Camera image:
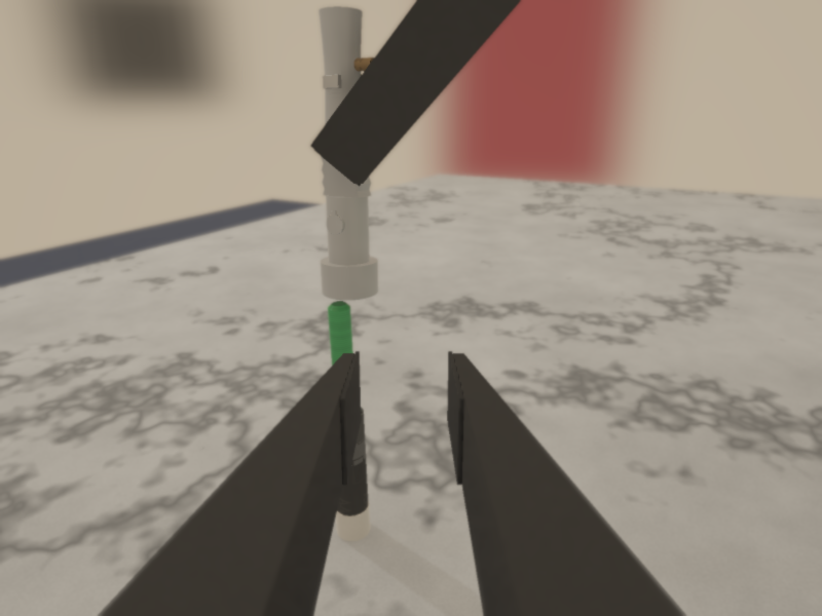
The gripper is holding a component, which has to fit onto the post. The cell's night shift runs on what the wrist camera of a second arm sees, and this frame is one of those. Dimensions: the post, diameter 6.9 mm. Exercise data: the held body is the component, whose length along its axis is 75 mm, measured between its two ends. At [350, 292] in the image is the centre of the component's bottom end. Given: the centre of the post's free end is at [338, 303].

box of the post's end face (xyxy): [331, 300, 346, 306]
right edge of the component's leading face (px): [378, 291]
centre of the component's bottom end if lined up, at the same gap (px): [338, 295]
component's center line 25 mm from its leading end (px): [347, 208]
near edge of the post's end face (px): [338, 306]
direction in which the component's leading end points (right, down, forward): [0.00, 0.95, 0.31]
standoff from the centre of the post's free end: 2 mm
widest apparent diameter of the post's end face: 15 px
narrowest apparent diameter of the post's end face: 5 px
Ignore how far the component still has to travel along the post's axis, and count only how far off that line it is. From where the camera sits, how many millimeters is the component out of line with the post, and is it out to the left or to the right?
4 mm, to the right
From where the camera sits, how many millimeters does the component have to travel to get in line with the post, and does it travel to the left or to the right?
4 mm, to the left
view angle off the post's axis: 69°
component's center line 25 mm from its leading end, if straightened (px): [345, 209]
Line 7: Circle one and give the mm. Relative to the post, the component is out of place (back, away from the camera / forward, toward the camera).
Back, away from the camera, 2 mm
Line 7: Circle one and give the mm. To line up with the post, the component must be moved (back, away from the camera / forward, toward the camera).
Forward, toward the camera, 2 mm
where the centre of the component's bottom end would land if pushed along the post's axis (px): [350, 300]
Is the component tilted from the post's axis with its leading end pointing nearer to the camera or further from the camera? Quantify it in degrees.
nearer, 3°
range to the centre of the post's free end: 15.9 cm
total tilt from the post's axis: 3°
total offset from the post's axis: 4 mm
